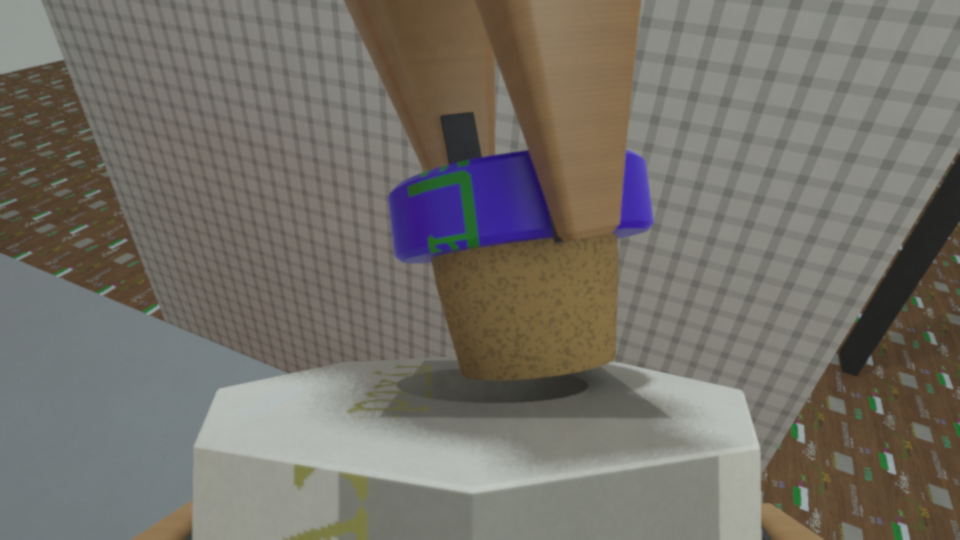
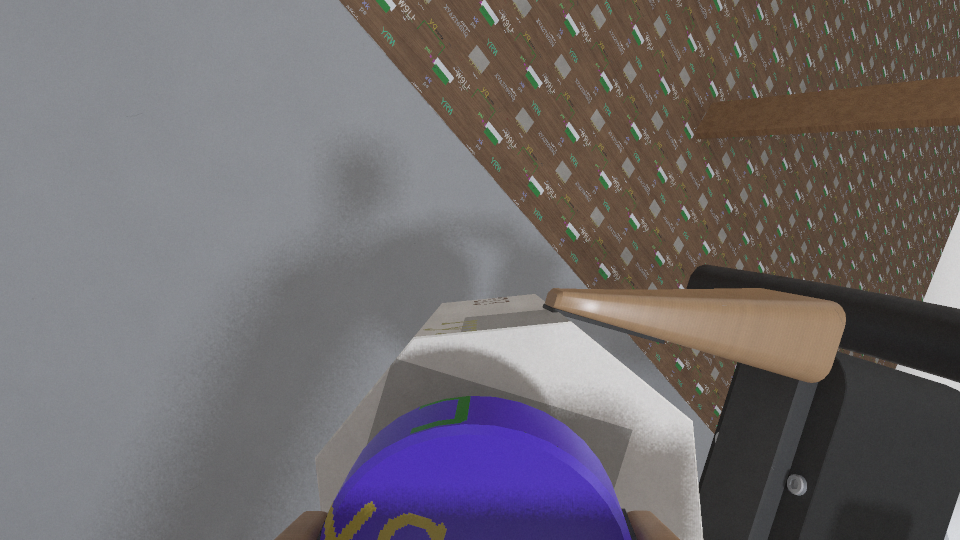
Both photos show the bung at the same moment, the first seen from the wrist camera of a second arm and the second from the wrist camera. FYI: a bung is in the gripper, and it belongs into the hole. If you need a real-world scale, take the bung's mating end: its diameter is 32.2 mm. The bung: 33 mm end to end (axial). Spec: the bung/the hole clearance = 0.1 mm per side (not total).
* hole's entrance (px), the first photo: [492, 382]
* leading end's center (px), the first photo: [537, 363]
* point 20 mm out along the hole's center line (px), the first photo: [492, 265]
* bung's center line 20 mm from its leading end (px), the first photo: [523, 251]
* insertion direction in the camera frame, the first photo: [0.00, 1.00, -0.03]
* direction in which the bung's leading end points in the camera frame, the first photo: [0.12, 0.99, -0.03]
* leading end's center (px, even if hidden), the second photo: [483, 462]
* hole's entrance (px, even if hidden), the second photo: [485, 498]
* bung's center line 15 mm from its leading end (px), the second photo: [479, 506]
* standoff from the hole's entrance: 2.7 mm
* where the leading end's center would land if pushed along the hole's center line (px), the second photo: [483, 457]
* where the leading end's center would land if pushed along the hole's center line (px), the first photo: [537, 379]
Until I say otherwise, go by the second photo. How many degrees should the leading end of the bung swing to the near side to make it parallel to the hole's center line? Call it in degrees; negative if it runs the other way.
-7
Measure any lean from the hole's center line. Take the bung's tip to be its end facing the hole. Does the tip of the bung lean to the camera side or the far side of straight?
It leans to the camera side, by 7°.
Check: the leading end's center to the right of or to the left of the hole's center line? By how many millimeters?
0.4 mm left
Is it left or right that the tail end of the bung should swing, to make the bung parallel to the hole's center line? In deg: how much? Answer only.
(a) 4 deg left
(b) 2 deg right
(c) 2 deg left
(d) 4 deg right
b
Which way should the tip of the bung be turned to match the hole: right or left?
Left
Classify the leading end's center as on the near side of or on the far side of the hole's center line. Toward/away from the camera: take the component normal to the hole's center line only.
near side
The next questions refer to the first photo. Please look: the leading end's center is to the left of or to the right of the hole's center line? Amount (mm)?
7.8 mm right
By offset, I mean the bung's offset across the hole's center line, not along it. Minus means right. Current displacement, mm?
-7.8 mm
